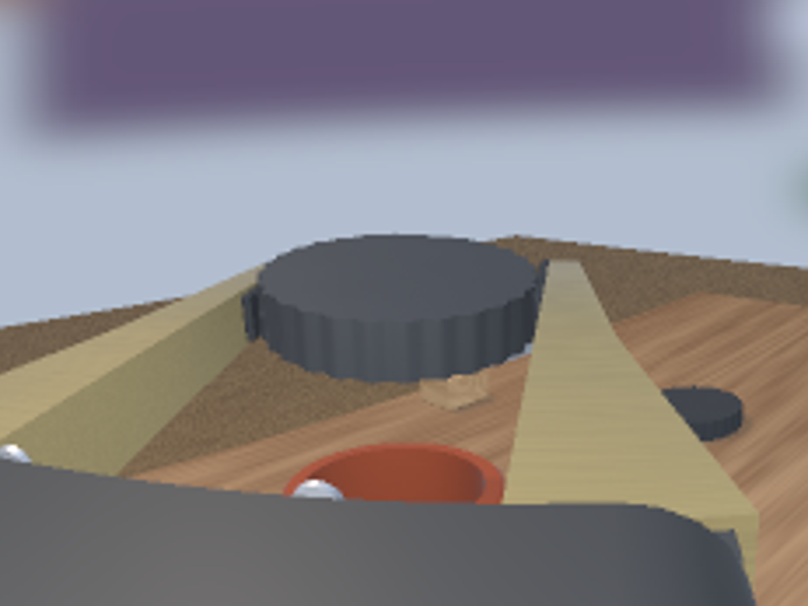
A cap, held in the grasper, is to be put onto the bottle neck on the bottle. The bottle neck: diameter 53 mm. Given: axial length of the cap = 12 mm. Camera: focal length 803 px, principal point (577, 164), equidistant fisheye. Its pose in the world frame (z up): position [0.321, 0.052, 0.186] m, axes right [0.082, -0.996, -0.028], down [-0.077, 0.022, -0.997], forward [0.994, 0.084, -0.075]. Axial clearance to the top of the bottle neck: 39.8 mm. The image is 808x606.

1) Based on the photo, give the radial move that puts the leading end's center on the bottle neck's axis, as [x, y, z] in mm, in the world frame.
[0.8, 5.4, 0.0]
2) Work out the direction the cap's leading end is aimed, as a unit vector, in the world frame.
[0.09, 0.07, -0.99]
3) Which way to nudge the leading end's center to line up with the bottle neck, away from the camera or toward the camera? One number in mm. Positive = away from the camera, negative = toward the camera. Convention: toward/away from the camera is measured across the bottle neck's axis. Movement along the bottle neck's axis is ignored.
3
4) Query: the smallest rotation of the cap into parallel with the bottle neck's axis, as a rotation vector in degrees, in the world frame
[-4, 5, 0]
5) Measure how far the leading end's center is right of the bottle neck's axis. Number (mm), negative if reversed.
5
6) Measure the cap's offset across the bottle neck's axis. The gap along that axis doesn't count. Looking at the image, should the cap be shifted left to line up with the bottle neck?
Yes
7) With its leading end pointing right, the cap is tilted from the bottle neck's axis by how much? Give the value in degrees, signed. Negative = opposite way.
-2.2
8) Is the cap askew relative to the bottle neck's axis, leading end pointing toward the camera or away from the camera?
Away
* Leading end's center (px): (399, 323)
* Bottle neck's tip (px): (392, 485)
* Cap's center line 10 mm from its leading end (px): (398, 279)
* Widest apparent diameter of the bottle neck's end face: 217 px
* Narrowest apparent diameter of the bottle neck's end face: 97 px
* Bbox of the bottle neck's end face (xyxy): [285, 442, 500, 539]
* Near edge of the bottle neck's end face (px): (397, 539)
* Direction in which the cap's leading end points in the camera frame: [-0.04, 0.98, 0.17]
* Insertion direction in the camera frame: [0.03, 1.00, 0.07]
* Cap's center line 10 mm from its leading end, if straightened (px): (396, 278)
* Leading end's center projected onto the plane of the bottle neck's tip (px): (414, 488)
